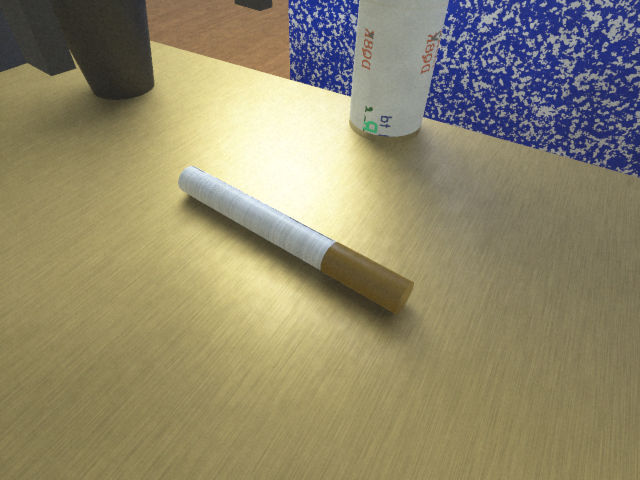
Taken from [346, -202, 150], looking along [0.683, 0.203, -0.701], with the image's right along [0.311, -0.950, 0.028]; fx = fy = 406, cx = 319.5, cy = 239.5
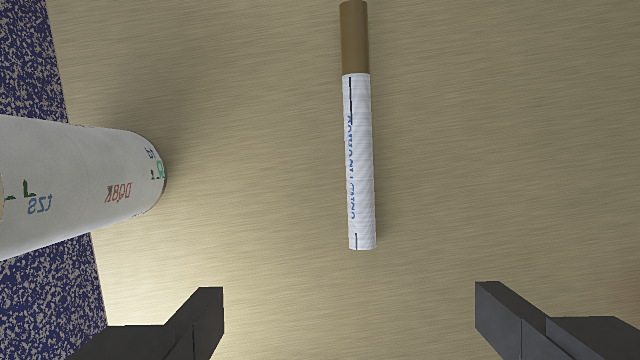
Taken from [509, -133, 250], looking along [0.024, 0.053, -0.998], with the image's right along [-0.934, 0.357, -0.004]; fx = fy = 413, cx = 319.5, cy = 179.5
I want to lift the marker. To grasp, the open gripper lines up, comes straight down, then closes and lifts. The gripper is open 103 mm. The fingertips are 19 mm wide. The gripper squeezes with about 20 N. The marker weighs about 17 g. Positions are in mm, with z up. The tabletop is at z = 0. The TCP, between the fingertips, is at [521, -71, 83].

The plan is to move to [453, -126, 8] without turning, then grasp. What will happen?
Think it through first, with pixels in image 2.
Open fingertips: [329, 135] and [506, 131]
Their height above the table: 8 mm
Way in: clear.
The fingers overlap it by 8 mm from their tips.
Width at the pads: 15 mm
Once gripped, the pads press on it about 5° from head-on.
Weight: about 17 g
Center of mass: [357, 127], 4 mm horizontally from the middle of where it's gripped
The pads can hold that.
Answer: It's held firmly, and lifts cleanly.
